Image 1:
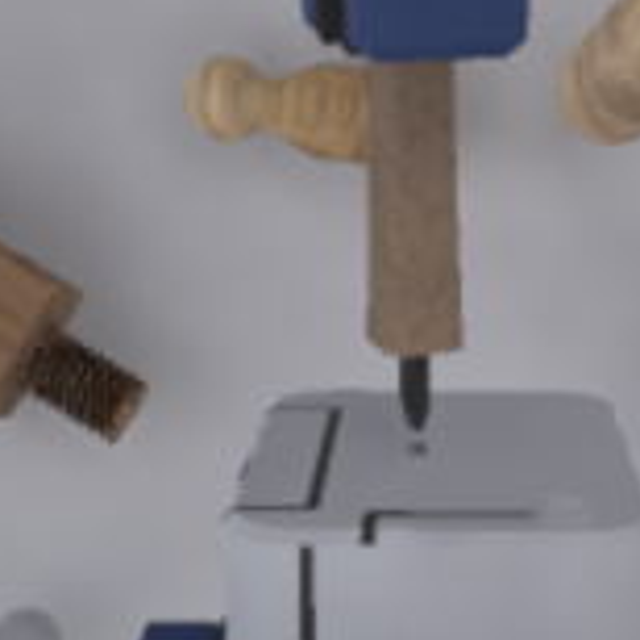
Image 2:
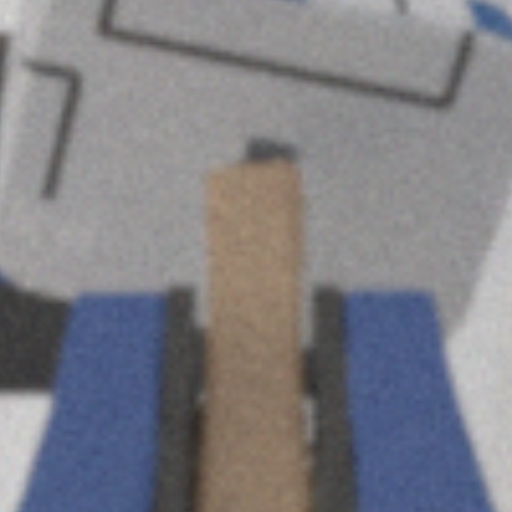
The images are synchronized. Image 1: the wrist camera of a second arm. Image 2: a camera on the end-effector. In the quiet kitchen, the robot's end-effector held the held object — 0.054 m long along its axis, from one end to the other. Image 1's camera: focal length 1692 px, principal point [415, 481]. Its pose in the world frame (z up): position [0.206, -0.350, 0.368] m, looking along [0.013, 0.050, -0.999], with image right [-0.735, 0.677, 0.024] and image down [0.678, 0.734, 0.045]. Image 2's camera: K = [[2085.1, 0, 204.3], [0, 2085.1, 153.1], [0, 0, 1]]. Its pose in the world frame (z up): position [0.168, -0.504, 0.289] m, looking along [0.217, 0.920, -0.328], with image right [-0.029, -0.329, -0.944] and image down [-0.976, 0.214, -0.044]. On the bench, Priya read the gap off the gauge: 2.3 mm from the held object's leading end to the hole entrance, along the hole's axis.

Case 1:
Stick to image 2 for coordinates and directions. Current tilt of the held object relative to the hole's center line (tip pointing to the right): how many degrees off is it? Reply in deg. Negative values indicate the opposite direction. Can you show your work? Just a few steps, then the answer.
Tip at [254, 160]
30 mm back along its center line: [255, 356]
If it were straight, that would be at [272, 364]
The difference has a component of 15.7 px to the left
At about 14.33 px/mm, that's 15.7 / 14.33 = 1.1 mm
Its tail end leans asin(1.1 / 30) = 2° that way, so its tip points to the right
Answer: 2

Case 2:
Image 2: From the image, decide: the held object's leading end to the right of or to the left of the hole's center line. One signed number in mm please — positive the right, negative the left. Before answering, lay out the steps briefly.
Tip at [254, 160], hole at [272, 150]
Gap along the axis ≈ 2.3 mm
Pushed straight in, it lands at [253, 147]
Its miss has a component of 18.4 px to the left
Scale that way ≈ 11.98 px/mm
Offset = 18.4 / 11.98 = 1.5 mm
Answer: -1.5

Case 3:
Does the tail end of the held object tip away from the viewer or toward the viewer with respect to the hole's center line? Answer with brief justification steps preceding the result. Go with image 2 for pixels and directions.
If it were straight, the held object would be seen about 29° from end-on
It's seen about 27° from end-on
Its tail end leans 29 - 27 = 2° toward the viewer, so its tip points away from the viewer
Answer: Toward

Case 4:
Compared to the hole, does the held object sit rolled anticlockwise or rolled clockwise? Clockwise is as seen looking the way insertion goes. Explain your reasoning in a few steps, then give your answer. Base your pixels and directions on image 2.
Across its tip, its midline runs from [240, 161] to [268, 159]
Matched to the hole, that would run from [240, 157] to [267, 163]
So it's rolled about 19° anticlockwise
Answer: Anticlockwise

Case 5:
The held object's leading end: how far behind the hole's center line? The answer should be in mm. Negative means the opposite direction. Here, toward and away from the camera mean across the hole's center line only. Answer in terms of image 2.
-0.5

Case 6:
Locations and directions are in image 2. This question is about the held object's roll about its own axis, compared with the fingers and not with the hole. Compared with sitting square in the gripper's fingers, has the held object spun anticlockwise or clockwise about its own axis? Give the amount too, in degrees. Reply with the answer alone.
5 degrees anticlockwise
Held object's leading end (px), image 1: [415, 427]
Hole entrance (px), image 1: [415, 449]
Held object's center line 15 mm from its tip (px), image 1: [413, 246]
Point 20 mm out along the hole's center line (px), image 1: [415, 207]
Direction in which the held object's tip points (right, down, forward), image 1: [0.01, 0.94, 0.33]
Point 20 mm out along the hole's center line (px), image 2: [284, 276]
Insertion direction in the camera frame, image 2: [-0.02, -0.47, 0.88]
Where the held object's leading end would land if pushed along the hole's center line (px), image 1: [415, 454]
